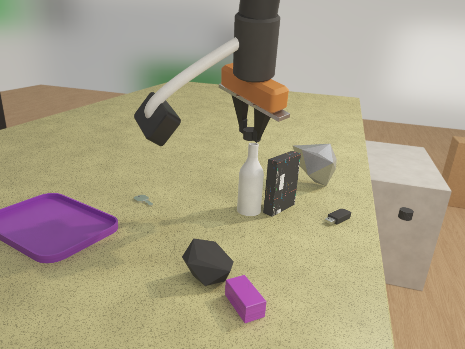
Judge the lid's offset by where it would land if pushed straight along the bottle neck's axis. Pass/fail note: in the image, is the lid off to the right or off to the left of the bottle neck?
Off to the left
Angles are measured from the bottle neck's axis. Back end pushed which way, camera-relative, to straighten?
Away from the camera.
